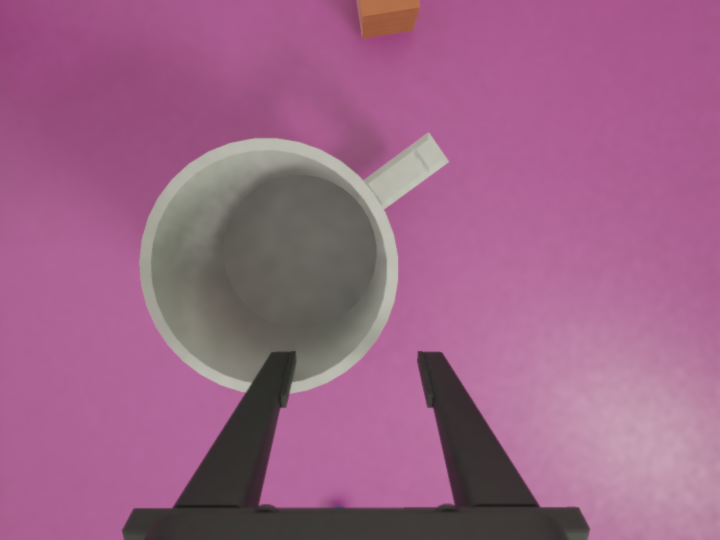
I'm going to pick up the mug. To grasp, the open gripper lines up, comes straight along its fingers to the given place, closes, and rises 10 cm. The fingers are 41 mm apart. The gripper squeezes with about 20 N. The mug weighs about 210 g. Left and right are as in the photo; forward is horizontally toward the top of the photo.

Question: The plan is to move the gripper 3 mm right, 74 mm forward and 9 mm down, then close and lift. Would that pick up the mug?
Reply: No

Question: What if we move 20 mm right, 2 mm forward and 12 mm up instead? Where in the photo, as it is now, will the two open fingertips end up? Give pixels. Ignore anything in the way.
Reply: [355, 361] and [485, 361]

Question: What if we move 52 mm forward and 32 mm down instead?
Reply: [304, 203] and [408, 204]

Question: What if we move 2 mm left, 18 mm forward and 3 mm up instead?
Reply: [288, 306] and [412, 306]

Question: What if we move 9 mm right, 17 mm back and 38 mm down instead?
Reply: [329, 370] and [426, 370]
